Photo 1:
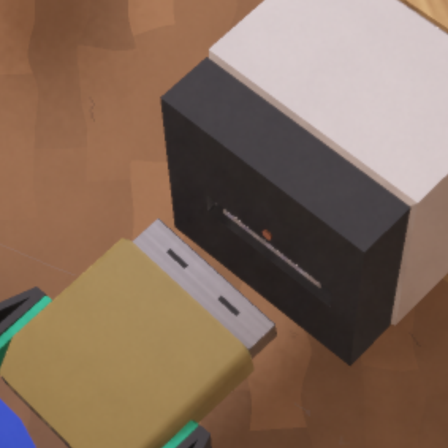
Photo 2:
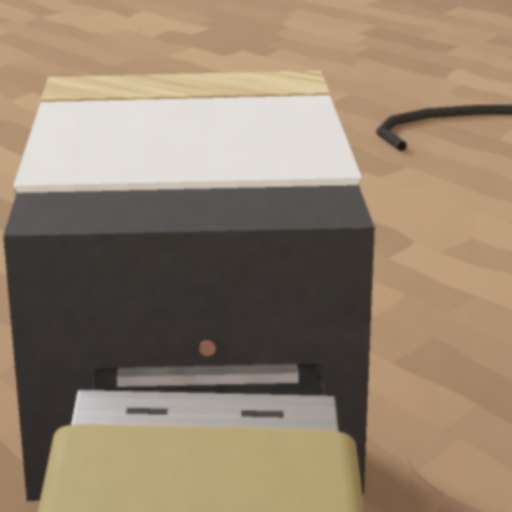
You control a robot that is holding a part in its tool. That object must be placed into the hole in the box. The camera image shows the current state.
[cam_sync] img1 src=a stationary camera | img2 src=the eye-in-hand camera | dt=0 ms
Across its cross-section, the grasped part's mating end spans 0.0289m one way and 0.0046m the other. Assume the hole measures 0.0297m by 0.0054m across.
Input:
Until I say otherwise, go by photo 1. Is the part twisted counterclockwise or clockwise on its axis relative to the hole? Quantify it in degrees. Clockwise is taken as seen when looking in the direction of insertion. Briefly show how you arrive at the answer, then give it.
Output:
Across its leading end, its midline runs from x=160, y=223 to x=277, y=329
Matched to the hole, that would run from x=160, y=223 to x=277, y=329
So it's rolled about 0°
Answer: 0°
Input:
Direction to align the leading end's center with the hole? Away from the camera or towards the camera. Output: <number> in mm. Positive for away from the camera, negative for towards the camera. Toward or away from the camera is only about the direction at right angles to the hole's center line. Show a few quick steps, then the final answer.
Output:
Photo 1: leading end at x=217, y=275, hole at x=268, y=250
Photo 2: leading end at x=205, y=407, hole at x=207, y=383
Let g be the gap along the axis, d the offset away from photo 1's camera, and s the offset downward in photo 1
s ≈ -2.9 mm
In photo 1 it looks 9.1 mm out along the axis: 0.92 g + 0.39 d = 9.1
In photo 2 it looks 2.5 mm out along the axis: 0.61 g + 0.73 d + 0.33 s = 2.5
Solving: g = 12.2 mm, d = -5.5 mm
Answer: +5.5
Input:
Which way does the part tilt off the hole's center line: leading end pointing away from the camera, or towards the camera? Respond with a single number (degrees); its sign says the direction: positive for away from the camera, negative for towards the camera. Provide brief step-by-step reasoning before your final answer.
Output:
If it were straight, the part would be seen about 69° from end-on
It's seen about 77° from end-on
Its tail end leans 77 - 69 = 8° away from the camera, so its leading end points towards the camera
Answer: -8
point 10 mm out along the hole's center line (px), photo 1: x=229, y=287
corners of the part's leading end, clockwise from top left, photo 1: x=158, y=217, x=276, y=324, x=278, y=335, x=162, y=230
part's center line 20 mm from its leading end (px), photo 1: x=132, y=354
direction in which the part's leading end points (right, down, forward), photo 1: [0.72, -0.68, 0.14]
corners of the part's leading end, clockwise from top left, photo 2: x=78, y=388, x=334, y=394, x=333, y=425, x=81, y=419
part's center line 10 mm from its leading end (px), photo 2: x=202, y=478
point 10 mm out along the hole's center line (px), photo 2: x=210, y=438
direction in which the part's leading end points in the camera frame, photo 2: [0.06, -0.42, 0.90]
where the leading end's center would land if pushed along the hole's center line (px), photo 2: x=202, y=342
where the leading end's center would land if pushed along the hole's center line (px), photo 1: x=265, y=230
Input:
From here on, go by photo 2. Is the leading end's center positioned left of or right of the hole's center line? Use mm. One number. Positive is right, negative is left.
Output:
-0.4
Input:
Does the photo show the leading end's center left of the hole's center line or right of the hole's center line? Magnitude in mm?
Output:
0.4 mm left
